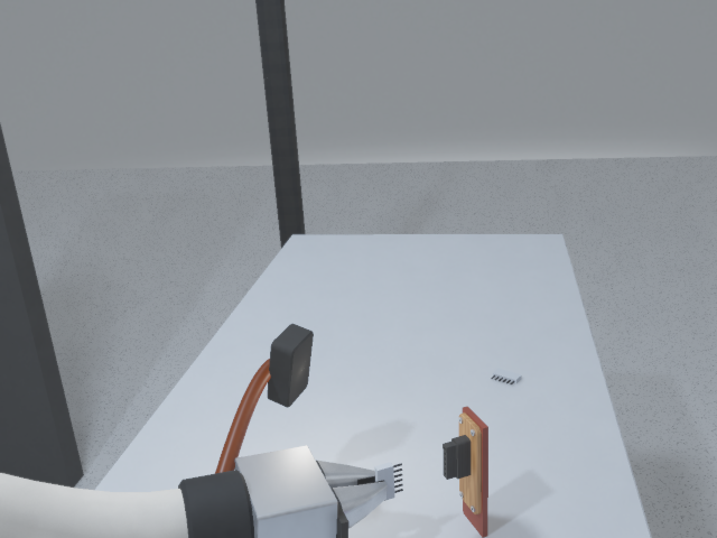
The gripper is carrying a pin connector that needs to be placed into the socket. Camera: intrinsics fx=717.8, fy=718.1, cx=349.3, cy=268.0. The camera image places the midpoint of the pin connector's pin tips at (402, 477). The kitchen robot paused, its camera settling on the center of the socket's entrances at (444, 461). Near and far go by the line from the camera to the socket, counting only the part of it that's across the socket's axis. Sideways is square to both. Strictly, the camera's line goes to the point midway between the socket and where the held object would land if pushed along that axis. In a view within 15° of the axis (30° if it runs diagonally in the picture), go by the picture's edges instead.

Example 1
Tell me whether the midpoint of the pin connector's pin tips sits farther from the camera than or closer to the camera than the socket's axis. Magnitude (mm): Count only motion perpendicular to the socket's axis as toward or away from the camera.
Unclear from this view: probably between 9.0 mm closer and 2.0 mm farther. I'd look again from closer, or from another side.

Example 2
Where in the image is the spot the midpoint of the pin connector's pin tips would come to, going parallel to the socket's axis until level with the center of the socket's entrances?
(446, 464)

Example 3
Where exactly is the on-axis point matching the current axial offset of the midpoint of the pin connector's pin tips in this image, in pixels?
(401, 474)

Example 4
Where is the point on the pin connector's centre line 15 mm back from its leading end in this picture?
(385, 482)

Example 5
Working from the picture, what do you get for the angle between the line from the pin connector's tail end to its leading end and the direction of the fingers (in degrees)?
6°

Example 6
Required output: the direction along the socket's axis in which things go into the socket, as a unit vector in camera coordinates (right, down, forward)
[0.93, -0.18, 0.30]

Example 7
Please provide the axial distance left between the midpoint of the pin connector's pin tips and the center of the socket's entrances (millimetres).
40.5 mm

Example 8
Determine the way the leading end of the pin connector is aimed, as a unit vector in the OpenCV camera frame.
[0.93, -0.18, 0.30]

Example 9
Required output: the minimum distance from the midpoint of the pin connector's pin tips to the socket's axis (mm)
2.6 mm
